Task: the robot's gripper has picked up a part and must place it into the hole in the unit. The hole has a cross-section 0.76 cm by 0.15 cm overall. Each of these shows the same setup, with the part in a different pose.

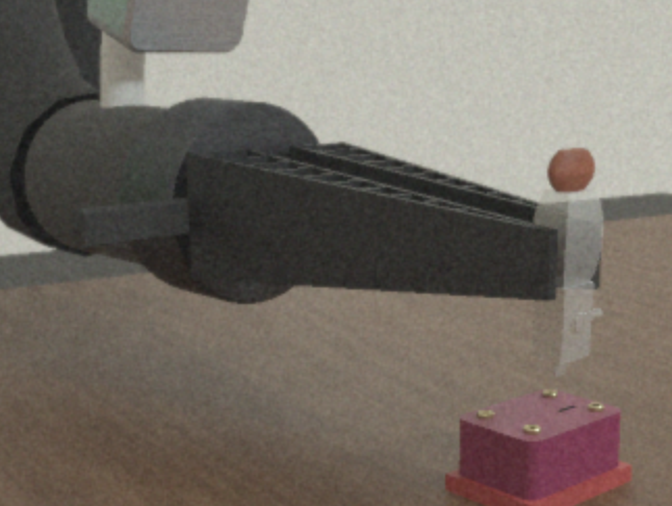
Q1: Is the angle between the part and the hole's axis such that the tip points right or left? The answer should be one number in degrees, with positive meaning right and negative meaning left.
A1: -2
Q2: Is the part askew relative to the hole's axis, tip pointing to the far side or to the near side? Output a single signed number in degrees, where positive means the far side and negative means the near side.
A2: 2
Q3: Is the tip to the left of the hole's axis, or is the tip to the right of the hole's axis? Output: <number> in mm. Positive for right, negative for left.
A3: -2.3
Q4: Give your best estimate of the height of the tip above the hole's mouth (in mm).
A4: 10.3 mm

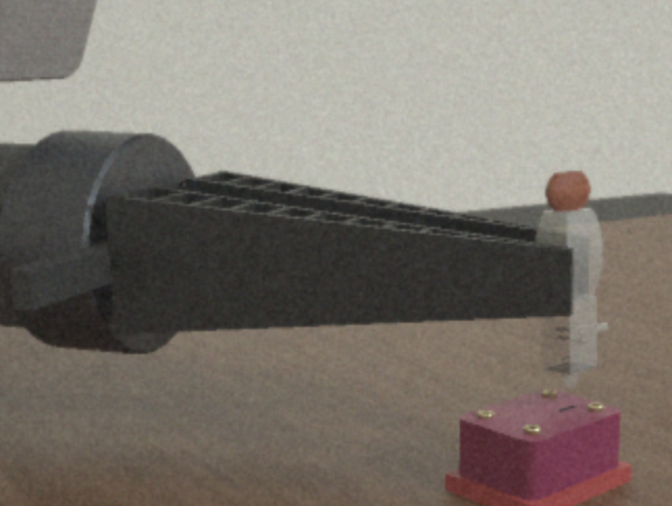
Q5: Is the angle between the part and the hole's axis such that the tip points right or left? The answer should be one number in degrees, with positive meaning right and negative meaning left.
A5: 2
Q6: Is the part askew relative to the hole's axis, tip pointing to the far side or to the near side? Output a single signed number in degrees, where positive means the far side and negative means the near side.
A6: -2
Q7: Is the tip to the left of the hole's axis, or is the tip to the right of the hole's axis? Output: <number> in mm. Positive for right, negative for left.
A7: 0.6
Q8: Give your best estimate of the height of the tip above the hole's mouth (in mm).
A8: 2.9 mm

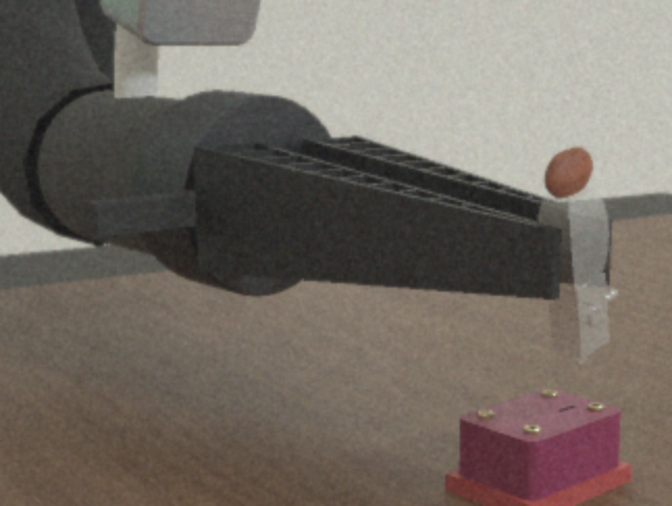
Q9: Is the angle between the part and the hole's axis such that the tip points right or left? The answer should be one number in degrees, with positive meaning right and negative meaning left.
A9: 5
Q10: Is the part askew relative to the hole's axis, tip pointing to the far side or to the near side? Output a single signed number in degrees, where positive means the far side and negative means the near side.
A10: 13
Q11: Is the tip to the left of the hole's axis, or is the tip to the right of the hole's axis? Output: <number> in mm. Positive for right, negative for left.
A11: 3.5
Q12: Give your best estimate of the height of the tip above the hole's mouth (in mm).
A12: 11.7 mm

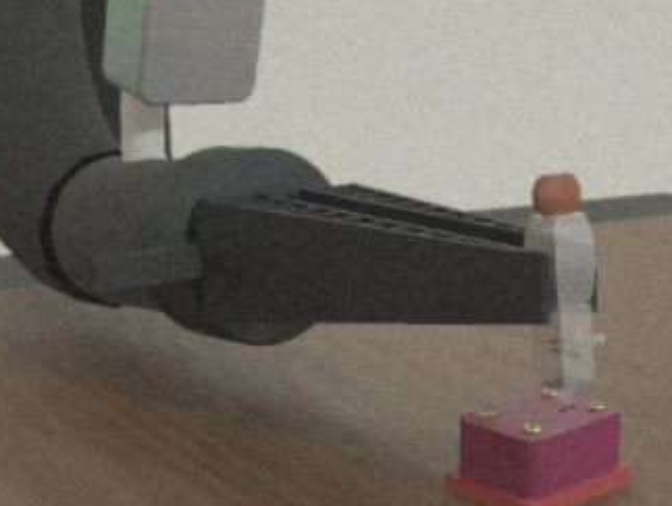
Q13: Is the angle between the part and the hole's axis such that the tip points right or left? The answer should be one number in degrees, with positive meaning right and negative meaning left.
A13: 4
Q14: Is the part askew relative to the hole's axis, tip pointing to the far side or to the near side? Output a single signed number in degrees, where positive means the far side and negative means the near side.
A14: -4
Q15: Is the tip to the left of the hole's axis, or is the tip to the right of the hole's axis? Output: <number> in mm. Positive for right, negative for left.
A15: -0.4
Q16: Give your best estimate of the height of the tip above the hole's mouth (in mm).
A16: 4.5 mm

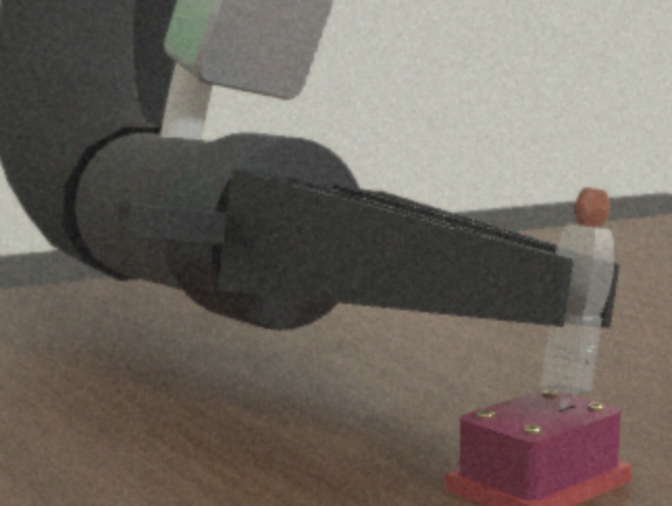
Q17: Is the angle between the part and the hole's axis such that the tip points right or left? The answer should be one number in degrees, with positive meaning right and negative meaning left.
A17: -7
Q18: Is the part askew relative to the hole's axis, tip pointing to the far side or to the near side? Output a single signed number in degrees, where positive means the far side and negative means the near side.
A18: -9
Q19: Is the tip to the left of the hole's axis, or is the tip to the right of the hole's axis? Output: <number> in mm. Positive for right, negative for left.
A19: -1.2
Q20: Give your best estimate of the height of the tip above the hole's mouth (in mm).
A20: 0.5 mm

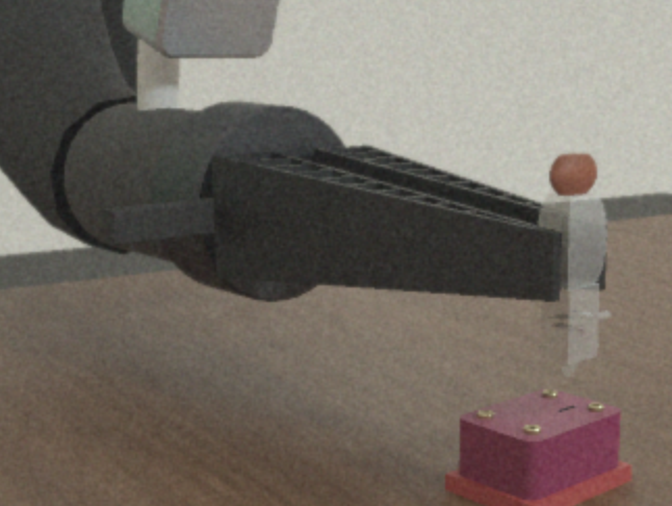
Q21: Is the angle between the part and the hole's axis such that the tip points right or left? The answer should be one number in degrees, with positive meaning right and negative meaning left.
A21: 0
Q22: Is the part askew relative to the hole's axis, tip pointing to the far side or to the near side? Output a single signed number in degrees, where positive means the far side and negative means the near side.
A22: 0
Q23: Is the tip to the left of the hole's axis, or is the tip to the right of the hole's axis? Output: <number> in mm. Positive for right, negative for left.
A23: 0.0
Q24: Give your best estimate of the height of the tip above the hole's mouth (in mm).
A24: 8.5 mm

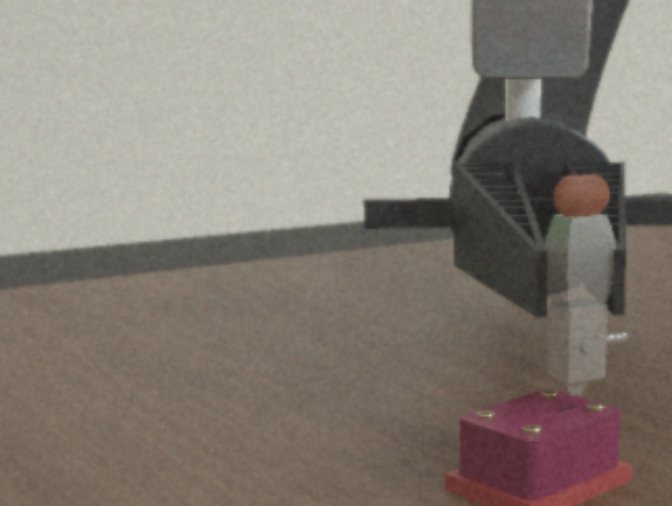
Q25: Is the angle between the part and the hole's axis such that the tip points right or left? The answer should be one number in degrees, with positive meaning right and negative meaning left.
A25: 0
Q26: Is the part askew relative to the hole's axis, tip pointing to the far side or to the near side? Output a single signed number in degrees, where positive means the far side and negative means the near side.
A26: 0
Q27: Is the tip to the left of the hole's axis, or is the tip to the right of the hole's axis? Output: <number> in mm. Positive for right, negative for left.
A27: 2.1
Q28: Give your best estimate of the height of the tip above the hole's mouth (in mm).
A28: 2.8 mm

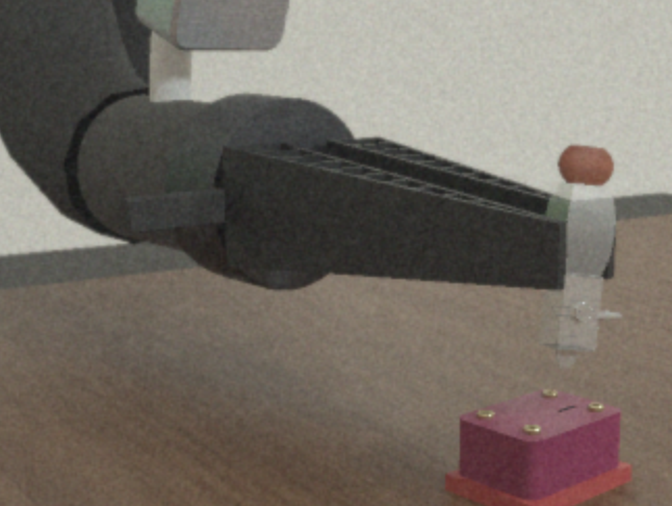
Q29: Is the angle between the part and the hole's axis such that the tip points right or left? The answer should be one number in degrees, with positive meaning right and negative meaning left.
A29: -5
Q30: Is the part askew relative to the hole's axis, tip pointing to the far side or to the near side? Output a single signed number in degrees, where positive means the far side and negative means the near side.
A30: -8
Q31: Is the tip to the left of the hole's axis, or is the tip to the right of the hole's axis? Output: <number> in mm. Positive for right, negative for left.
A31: -1.0
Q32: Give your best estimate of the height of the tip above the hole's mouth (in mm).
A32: 10.2 mm
